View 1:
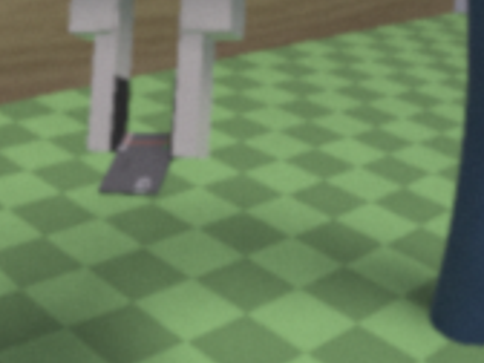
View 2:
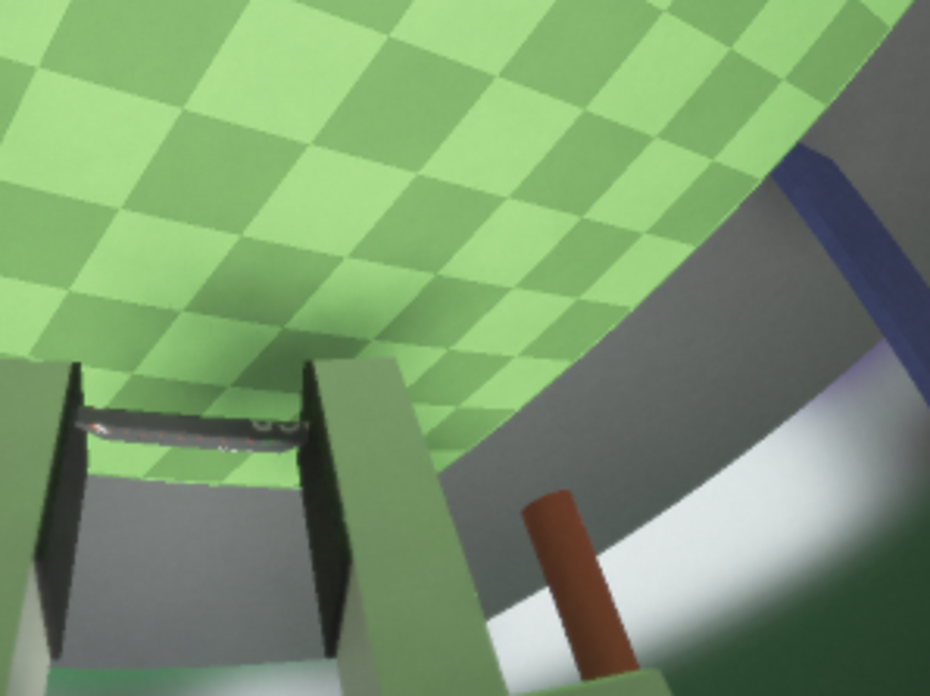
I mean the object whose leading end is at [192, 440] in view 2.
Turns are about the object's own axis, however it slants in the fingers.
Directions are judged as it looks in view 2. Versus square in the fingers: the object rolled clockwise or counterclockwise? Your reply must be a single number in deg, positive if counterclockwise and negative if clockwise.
-5
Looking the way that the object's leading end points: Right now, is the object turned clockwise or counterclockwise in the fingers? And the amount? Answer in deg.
5 degrees clockwise
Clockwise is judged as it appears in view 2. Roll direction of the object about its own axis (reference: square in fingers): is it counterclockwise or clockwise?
Clockwise
